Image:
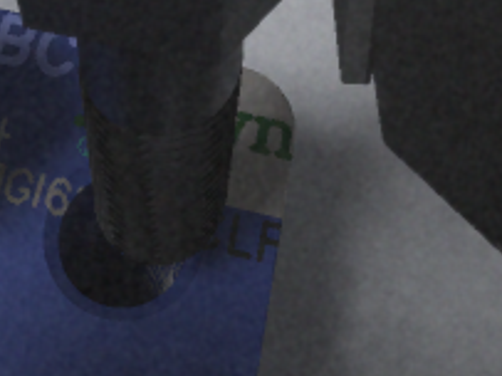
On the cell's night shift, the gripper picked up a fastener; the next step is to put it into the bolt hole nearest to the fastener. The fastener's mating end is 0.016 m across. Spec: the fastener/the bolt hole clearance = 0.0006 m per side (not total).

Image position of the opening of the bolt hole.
(125, 233)
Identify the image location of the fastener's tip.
(161, 200)
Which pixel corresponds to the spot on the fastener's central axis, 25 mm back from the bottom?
(161, 121)
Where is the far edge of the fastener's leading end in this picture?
(178, 143)
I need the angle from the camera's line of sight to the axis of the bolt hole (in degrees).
17.6
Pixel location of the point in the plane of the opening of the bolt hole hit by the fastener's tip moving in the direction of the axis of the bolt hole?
(147, 240)
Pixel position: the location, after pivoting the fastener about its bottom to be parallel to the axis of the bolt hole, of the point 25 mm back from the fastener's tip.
(187, 121)
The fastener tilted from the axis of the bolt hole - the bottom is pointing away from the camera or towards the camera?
Away
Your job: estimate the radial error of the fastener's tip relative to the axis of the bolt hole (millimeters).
3
